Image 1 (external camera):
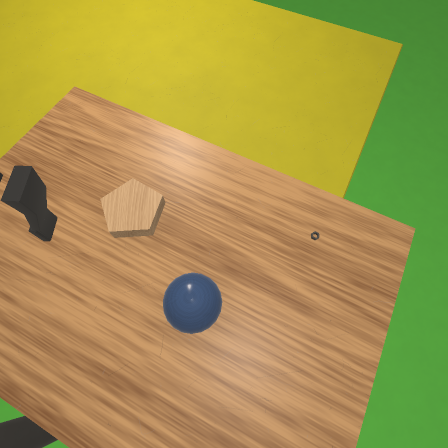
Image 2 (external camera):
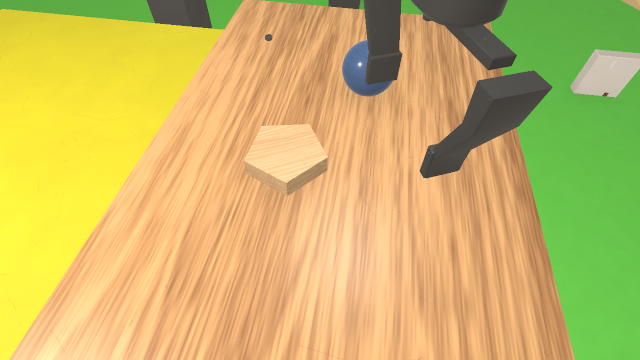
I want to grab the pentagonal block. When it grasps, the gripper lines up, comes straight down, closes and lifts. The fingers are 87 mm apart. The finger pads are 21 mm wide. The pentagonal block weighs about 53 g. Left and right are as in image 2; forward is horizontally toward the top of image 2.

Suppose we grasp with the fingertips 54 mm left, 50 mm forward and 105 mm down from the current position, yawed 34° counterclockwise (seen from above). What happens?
A finger hits the pentagonal block on the way in.
